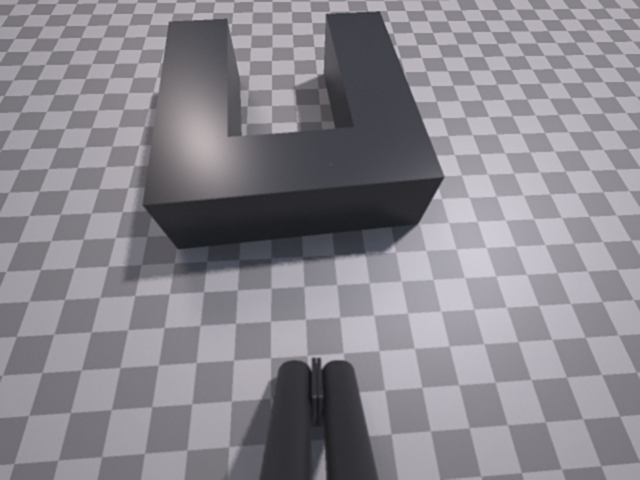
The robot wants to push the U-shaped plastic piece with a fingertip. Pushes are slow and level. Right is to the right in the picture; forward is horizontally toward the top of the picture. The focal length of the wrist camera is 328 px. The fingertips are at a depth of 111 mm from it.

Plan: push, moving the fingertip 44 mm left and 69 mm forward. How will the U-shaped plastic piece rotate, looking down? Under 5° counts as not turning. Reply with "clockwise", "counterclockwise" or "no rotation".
clockwise

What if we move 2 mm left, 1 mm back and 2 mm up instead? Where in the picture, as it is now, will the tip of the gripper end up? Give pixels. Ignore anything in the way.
(309, 372)

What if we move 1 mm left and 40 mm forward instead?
(313, 260)
